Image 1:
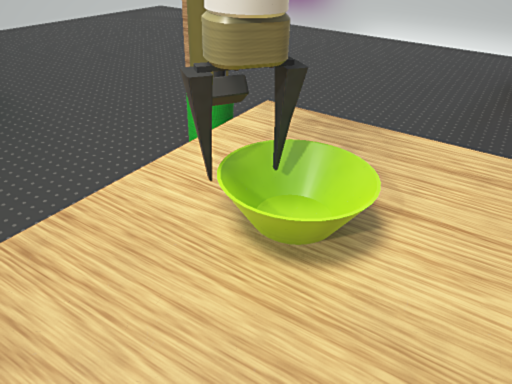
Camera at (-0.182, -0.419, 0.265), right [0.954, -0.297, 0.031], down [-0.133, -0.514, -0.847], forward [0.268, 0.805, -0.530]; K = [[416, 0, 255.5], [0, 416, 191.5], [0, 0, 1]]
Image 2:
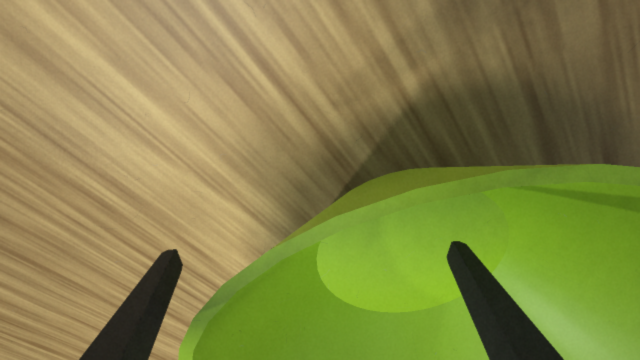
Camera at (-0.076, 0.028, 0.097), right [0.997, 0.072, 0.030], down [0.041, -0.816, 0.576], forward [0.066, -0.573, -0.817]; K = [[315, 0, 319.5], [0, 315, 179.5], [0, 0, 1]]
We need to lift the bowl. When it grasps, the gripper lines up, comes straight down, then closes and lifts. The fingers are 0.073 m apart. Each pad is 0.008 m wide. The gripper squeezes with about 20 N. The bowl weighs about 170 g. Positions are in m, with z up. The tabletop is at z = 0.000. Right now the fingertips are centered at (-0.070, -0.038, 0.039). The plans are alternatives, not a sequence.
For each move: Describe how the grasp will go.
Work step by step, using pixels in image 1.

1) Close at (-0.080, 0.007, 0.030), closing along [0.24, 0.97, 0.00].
Open fingertips: (225, 150) and (225, 179)
Their height above the table: 0.030 m
Way in: a finger hits the bowl at (228, 159).
Answer: A finger hits the bowl on the way in.

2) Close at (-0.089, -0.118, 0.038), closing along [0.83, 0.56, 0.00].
Open fingertips: (220, 238) and (271, 203)
Their height above the table: 0.038 m
Way in: clear.
The fingers overlap it by 0.019 m from their tips.
Width at the pads: 0.017 m
Once gripped, the pads press on it about 20° from head-on.
Weight: about 170 g
Center of mass: (295, 199), 0.075 m horizontally from the middle of where it's gripped
That's more twist than the pads can resist.
Answer: It swings in the fingers, since they grip too far from its center of mass.
